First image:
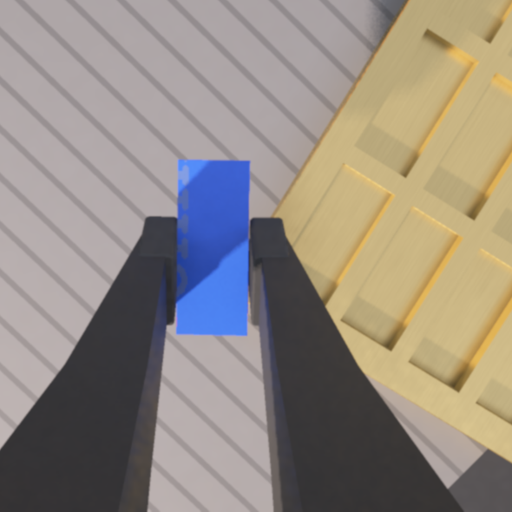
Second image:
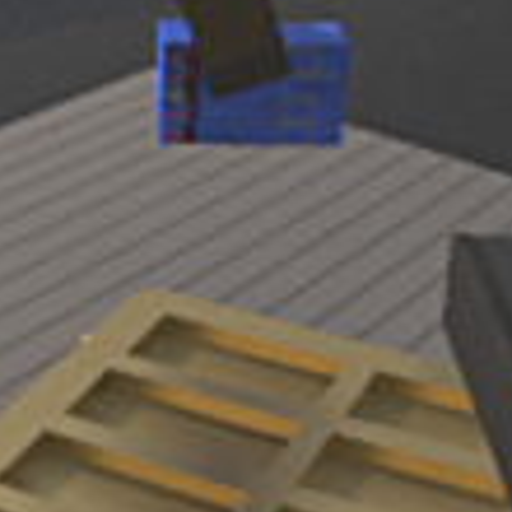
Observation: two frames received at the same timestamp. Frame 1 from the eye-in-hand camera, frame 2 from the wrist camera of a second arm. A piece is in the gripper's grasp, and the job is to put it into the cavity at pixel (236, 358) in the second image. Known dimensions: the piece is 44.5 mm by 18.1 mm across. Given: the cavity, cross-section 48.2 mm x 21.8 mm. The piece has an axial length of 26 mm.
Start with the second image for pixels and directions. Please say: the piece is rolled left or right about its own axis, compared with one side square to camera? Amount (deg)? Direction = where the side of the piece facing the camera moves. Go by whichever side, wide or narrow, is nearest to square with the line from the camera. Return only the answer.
right, 9°
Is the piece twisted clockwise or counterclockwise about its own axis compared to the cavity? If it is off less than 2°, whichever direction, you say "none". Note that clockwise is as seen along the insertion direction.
counterclockwise
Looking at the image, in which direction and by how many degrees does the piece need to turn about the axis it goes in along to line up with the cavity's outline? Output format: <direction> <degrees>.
clockwise 31
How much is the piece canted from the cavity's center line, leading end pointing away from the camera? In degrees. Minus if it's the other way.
-2
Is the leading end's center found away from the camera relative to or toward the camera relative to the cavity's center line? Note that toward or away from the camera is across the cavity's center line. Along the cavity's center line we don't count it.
away
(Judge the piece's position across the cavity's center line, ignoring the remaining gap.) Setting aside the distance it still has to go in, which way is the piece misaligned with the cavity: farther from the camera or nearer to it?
Farther
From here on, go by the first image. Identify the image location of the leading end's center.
[218, 236]
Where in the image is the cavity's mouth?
[333, 237]
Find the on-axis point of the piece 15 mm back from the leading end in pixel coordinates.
[215, 242]
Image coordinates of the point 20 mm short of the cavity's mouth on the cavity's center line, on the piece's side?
[343, 245]
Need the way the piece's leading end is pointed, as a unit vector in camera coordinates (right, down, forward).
[0.03, -0.03, 1.00]
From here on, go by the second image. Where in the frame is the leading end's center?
[246, 132]
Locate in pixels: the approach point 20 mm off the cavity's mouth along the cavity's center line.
[240, 283]
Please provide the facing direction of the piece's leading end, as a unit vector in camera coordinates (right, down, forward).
[-0.03, 0.93, 0.38]
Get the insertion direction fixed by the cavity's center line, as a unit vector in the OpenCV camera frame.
[-0.01, 0.91, 0.42]
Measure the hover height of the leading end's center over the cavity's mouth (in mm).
40.4 mm
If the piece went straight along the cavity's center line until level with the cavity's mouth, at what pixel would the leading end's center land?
[239, 276]
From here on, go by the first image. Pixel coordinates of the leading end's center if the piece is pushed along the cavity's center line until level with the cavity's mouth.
[219, 220]
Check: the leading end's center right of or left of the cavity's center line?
left
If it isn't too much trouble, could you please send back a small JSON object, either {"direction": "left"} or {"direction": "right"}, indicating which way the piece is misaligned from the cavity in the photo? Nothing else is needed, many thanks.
{"direction": "left"}
